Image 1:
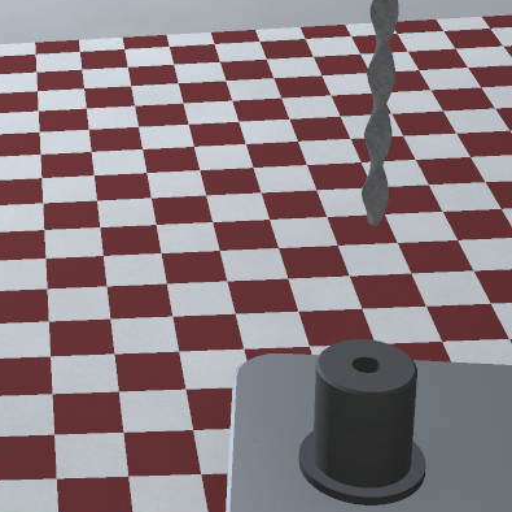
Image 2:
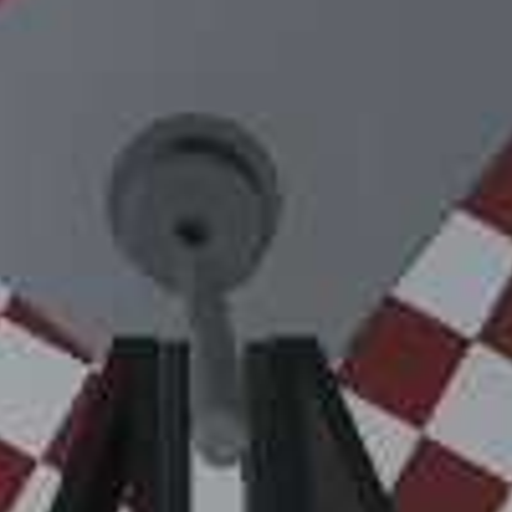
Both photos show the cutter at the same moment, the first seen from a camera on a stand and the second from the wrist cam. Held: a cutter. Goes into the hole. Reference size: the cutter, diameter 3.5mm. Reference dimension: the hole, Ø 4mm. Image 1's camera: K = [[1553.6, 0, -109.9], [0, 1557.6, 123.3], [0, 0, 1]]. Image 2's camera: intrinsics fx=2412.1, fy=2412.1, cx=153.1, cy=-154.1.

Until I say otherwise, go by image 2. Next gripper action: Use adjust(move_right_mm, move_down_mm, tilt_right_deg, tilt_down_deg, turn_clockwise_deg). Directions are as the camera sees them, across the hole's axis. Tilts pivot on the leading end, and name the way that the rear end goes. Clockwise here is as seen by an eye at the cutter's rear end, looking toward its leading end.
adjust(0.0, 0.0, 0, 0, 0)

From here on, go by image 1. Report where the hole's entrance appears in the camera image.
[366, 364]

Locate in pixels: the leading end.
[373, 219]

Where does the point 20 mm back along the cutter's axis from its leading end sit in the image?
[380, 86]

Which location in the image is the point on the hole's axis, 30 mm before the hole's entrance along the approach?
[375, 179]

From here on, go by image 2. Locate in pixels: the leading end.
[201, 268]

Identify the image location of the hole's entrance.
[196, 226]

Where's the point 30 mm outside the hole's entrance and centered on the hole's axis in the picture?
[203, 280]

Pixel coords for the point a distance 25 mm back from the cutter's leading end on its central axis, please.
[208, 323]

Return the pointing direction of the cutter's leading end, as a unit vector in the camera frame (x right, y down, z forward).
[0.00, 0.01, 1.00]

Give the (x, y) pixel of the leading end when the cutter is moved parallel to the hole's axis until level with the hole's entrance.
[196, 226]

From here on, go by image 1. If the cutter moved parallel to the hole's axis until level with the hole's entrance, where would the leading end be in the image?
[366, 364]

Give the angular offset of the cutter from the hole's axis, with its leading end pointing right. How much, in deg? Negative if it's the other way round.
0

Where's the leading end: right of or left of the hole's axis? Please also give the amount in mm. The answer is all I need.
0.0 mm
